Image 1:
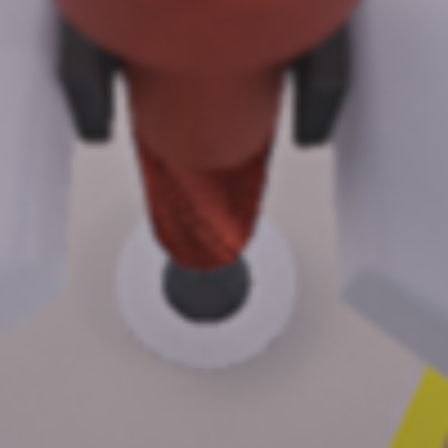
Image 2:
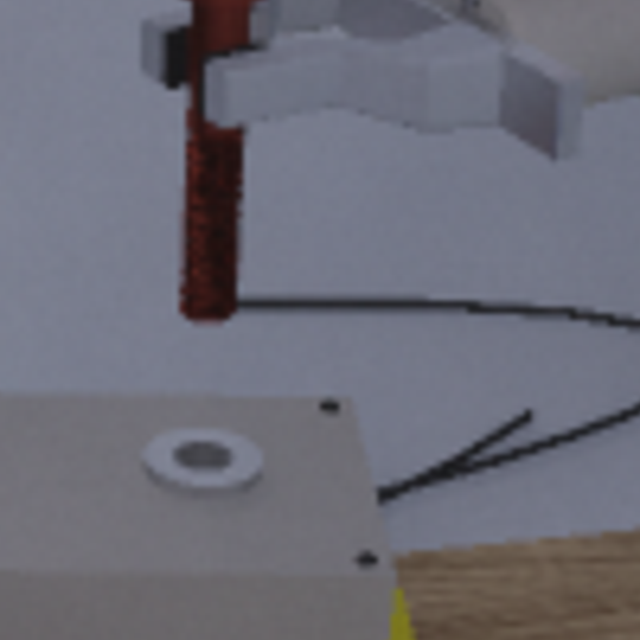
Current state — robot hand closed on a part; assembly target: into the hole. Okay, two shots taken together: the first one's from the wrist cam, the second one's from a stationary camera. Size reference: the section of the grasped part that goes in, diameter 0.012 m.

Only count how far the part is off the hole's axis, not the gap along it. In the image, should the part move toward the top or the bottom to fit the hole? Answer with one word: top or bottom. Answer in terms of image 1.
bottom
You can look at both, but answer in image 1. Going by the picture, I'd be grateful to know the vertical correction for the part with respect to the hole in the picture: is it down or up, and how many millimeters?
Down, 2.0 mm
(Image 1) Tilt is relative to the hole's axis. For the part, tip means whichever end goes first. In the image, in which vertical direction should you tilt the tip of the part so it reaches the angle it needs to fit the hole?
Up
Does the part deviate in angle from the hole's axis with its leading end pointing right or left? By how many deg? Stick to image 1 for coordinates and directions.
0°
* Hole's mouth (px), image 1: [206, 281]
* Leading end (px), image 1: [203, 221]
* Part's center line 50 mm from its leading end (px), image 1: [205, 46]
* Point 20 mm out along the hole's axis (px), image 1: [207, 259]
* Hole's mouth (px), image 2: [203, 456]
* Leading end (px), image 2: [207, 311]
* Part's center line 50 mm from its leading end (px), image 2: [217, 81]
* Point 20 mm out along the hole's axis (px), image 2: [210, 372]
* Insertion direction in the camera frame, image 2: [-0.03, 0.82, 0.58]
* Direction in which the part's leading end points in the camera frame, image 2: [0.00, 0.81, 0.59]
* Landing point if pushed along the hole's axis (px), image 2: [197, 459]
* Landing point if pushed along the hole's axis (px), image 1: [202, 267]
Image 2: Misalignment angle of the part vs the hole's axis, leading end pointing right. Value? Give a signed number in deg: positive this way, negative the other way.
+2
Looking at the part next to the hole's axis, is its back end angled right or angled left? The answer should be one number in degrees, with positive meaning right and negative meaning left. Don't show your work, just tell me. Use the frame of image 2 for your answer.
-2
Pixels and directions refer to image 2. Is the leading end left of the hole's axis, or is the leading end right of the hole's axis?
Left
